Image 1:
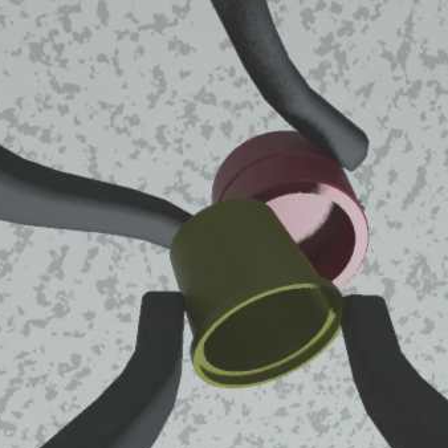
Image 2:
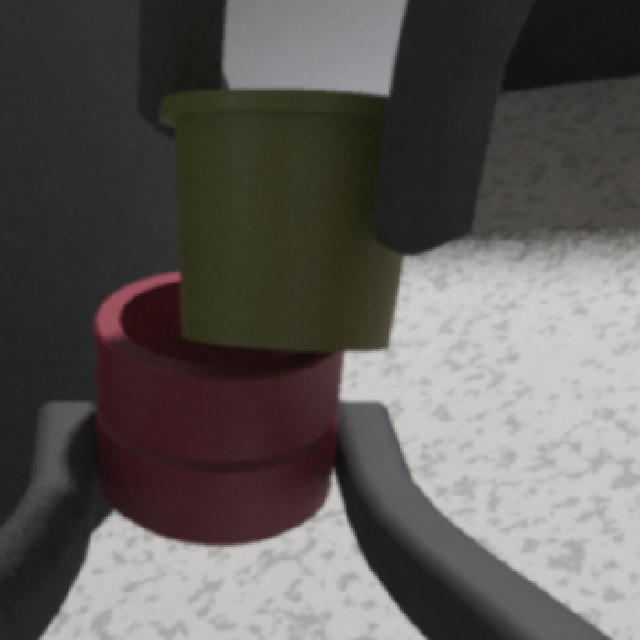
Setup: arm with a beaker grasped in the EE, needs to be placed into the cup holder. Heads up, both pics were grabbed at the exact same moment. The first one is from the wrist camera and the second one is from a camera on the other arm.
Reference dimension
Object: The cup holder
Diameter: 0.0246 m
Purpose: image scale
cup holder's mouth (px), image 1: [295, 246]
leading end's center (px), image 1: [224, 240]
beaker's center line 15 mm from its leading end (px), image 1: [252, 298]
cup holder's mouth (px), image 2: [220, 318]
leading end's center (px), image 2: [284, 341]
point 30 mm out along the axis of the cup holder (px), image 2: [230, 66]
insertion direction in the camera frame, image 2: [-0.01, 0.87, 0.49]
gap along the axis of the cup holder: 0.0043 m
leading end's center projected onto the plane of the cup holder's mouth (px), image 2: [282, 376]
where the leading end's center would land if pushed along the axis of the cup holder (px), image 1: [221, 228]
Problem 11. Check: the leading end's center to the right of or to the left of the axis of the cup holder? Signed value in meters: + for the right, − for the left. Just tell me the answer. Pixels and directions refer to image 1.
-0.0134
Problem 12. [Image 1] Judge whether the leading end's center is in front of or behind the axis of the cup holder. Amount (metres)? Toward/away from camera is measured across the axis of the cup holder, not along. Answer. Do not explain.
0.0085 m in front
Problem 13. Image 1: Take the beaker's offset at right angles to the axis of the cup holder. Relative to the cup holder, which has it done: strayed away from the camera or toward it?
toward
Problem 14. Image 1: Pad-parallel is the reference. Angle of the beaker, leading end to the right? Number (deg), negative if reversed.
-20
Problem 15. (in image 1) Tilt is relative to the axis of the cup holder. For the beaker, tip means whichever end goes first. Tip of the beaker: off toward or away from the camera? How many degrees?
Toward, 19°
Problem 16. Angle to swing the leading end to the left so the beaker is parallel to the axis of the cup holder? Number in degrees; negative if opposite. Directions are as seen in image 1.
-10
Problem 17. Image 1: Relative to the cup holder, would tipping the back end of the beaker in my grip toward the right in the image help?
No
